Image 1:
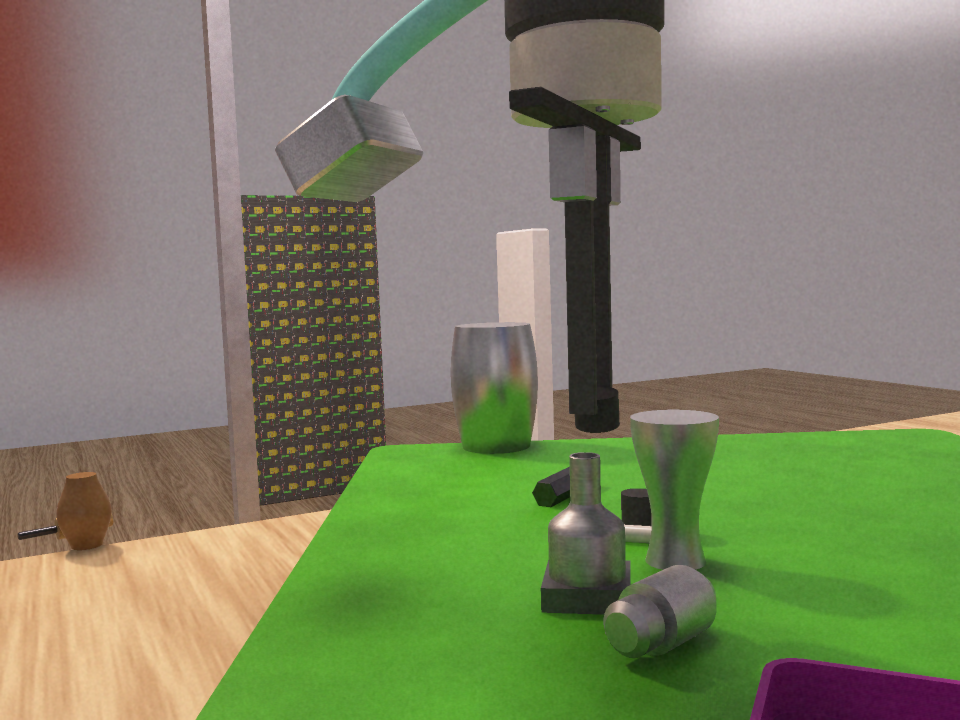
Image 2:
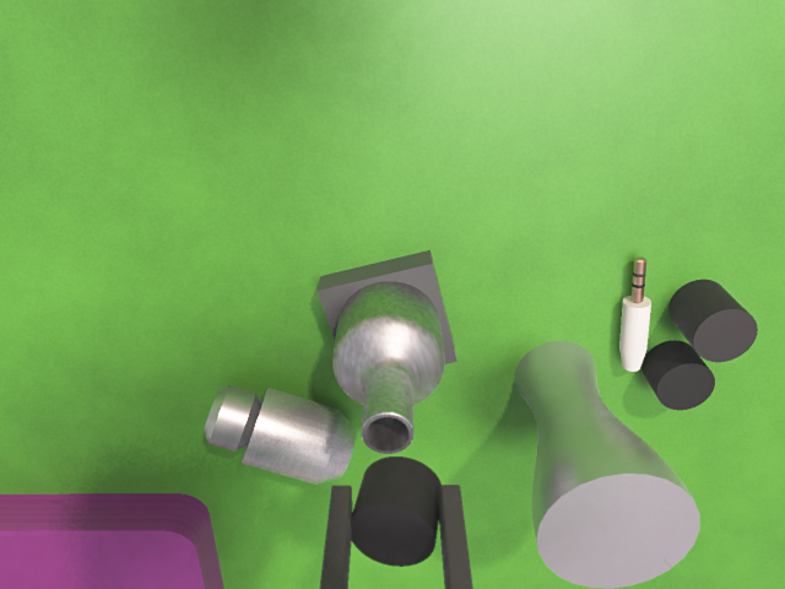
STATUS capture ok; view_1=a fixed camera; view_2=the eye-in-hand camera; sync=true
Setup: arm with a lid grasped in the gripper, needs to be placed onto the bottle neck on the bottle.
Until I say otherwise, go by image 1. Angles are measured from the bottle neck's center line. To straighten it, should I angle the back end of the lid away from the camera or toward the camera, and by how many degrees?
Away from the camera, 9.6 degrees

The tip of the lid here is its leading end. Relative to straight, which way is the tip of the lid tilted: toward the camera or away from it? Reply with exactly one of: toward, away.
away

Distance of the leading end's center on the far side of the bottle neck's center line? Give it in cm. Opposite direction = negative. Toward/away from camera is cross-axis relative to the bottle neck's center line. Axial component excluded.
0.2

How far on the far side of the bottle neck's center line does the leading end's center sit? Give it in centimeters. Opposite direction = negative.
0.2

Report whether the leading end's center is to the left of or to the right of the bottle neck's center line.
Right

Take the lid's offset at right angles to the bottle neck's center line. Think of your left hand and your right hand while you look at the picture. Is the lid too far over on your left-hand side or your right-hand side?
It's too far over on the right-hand side.
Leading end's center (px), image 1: (597, 425)
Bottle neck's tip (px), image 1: (584, 455)
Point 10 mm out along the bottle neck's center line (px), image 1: (584, 430)
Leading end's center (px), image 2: (402, 486)
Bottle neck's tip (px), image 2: (387, 434)
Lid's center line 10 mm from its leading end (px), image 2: (394, 522)
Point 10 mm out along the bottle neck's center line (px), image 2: (387, 465)
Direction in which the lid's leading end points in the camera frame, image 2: [0.17, -0.47, 0.86]
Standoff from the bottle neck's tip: 1.1 cm
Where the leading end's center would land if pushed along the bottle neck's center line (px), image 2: (401, 449)
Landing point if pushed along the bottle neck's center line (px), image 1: (598, 454)
